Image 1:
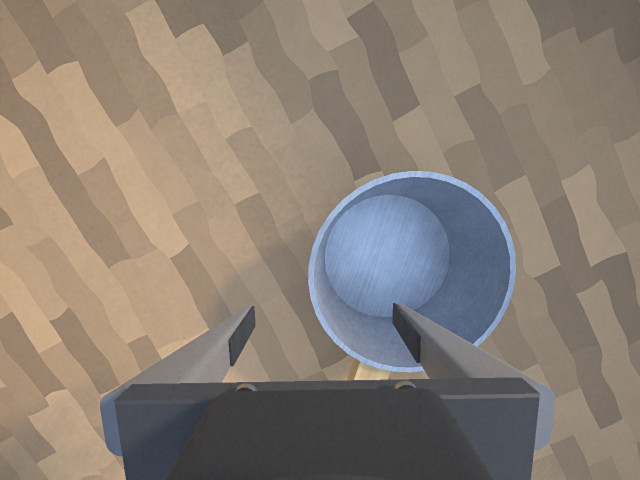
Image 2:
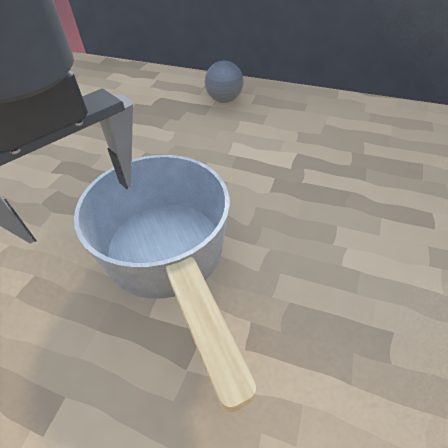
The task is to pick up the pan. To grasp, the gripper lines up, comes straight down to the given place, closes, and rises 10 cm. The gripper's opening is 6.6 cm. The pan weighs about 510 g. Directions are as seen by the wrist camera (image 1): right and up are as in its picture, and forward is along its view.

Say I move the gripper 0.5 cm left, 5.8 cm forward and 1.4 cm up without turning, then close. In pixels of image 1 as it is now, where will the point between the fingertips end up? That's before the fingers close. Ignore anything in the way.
(315, 270)

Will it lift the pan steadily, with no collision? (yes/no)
yes

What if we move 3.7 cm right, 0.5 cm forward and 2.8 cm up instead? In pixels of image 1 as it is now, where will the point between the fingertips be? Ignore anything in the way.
(397, 256)

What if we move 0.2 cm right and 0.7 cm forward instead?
(327, 310)
